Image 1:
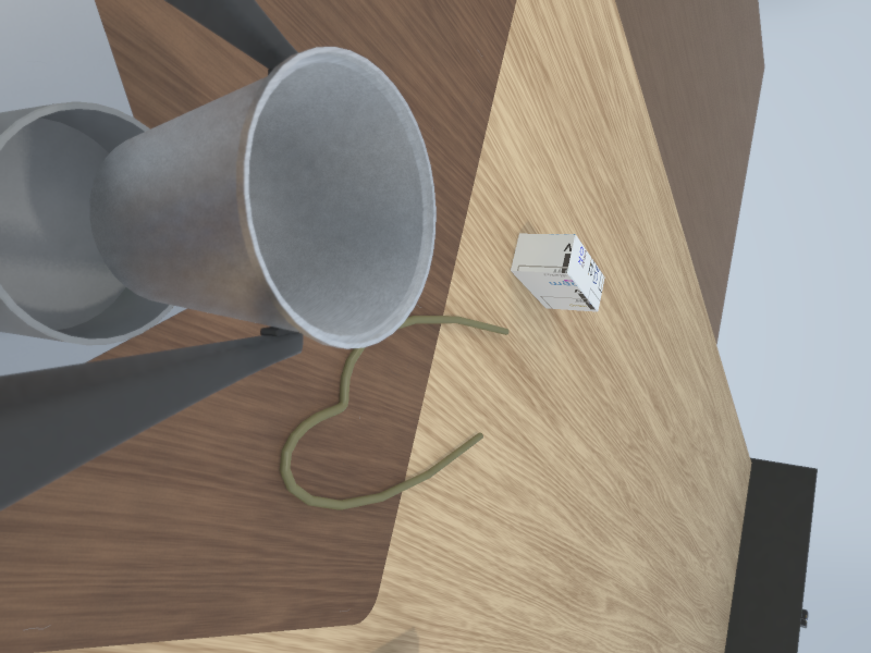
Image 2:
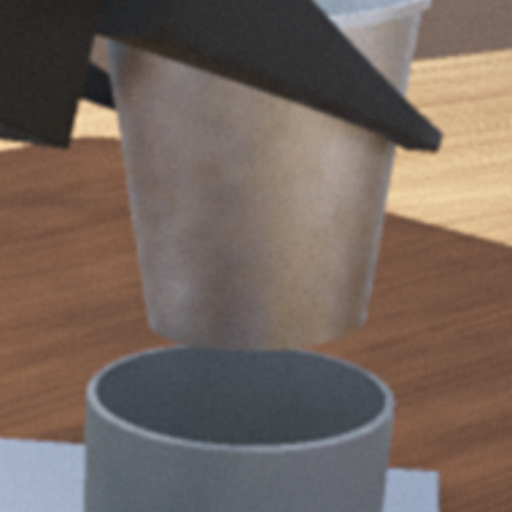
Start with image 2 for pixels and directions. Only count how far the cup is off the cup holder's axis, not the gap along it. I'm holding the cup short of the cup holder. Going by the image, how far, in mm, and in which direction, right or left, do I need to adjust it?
2.4 mm, left
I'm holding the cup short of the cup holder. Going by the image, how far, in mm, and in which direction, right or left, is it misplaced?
2.4 mm, right
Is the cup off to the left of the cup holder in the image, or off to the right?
It's off to the right.
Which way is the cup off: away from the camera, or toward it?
away
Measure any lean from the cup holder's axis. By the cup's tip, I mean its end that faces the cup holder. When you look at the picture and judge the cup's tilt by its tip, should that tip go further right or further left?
The tip should go further left.
